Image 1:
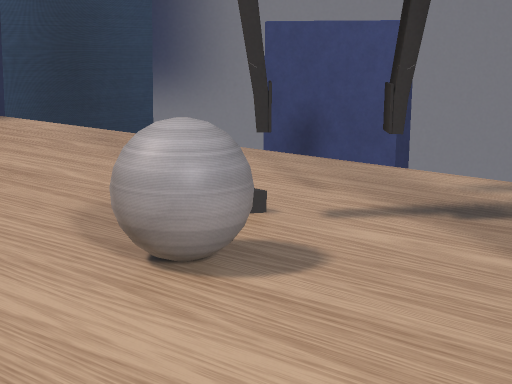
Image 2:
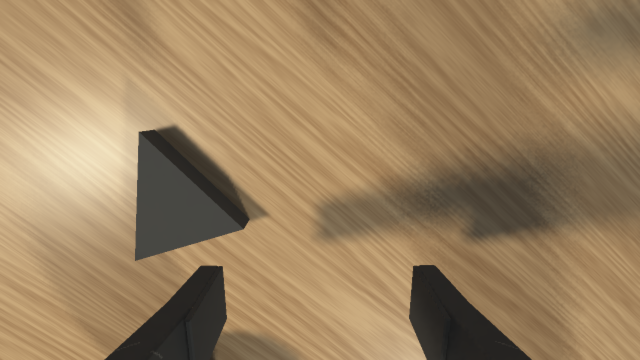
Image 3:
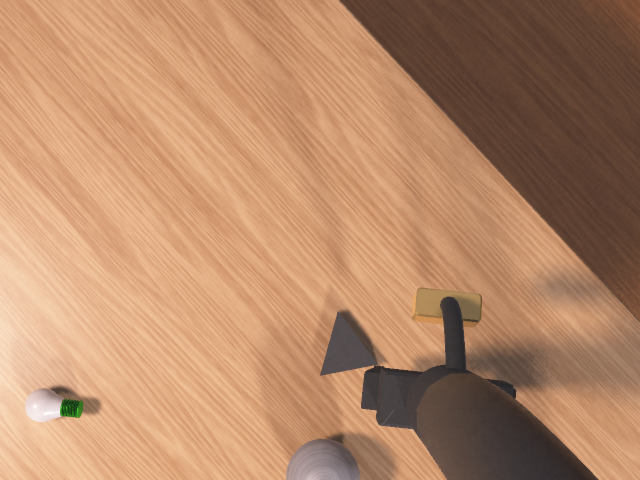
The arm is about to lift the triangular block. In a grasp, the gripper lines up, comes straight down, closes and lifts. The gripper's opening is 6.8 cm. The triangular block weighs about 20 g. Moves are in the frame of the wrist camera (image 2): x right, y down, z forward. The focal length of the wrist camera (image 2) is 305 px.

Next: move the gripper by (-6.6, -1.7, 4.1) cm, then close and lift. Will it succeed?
Yes

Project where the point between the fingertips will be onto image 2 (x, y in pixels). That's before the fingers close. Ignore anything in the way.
(186, 228)

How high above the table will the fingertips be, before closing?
0.7 cm
